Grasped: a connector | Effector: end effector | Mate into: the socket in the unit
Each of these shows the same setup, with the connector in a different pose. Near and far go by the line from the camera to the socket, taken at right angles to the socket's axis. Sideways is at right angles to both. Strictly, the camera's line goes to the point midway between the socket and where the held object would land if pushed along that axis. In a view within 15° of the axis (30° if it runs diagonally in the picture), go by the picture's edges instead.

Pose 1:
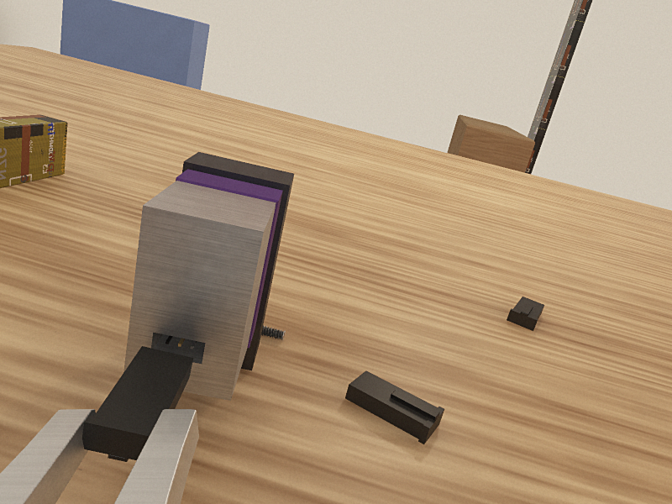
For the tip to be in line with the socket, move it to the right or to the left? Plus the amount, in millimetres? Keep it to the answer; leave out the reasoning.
right, 1 mm
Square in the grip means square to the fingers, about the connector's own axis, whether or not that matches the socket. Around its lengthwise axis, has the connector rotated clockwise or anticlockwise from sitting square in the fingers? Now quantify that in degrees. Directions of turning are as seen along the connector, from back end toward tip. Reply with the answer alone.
clockwise, 15°
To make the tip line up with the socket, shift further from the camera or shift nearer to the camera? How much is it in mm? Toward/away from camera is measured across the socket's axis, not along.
nearer, 2 mm

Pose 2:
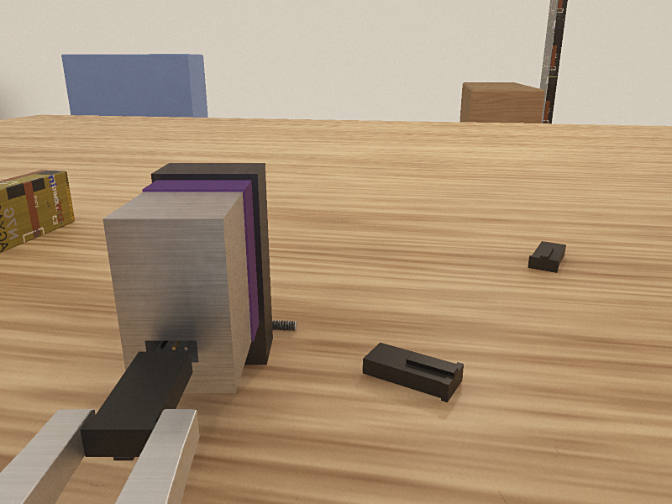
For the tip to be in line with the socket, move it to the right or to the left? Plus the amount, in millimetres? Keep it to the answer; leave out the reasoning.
0 mm
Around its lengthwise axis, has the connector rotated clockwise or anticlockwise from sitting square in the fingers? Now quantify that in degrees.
0°
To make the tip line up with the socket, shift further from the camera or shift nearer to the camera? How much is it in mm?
0 mm

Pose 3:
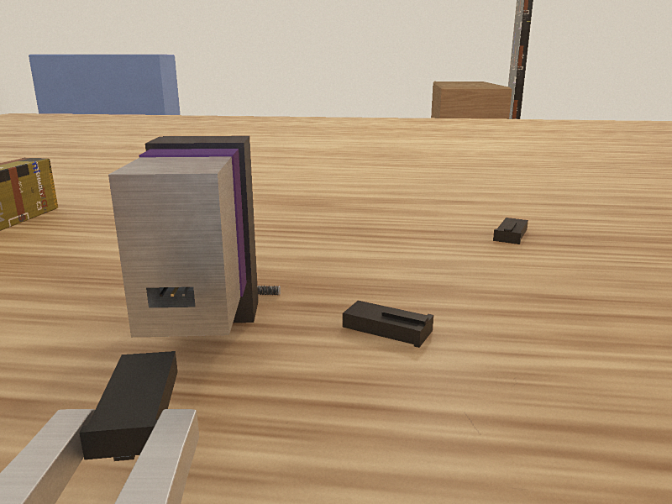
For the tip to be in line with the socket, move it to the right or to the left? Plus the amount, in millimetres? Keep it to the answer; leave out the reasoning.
left, 3 mm
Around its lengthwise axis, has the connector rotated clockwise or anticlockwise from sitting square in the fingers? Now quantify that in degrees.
0°
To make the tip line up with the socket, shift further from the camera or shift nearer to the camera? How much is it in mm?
nearer, 6 mm
